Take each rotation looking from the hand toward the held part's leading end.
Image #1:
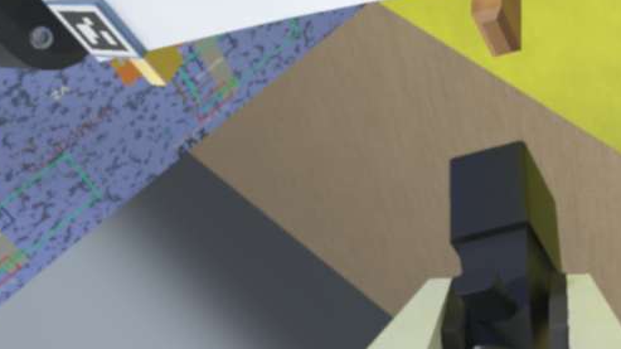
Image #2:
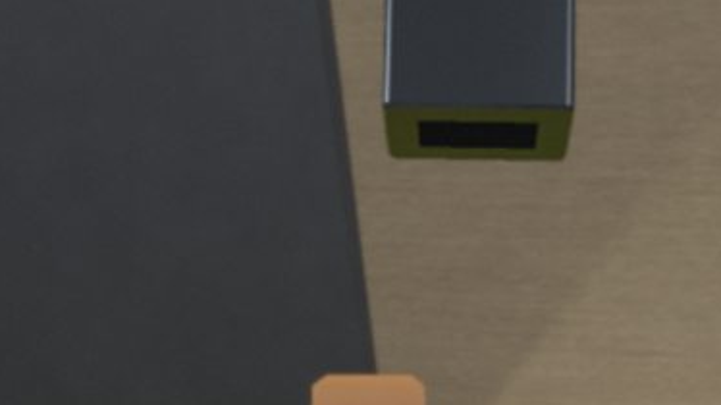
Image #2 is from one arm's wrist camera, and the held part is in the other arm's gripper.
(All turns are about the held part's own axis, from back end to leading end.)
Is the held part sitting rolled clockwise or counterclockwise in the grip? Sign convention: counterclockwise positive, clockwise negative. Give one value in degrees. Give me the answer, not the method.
+16
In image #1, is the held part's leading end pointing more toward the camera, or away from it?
away
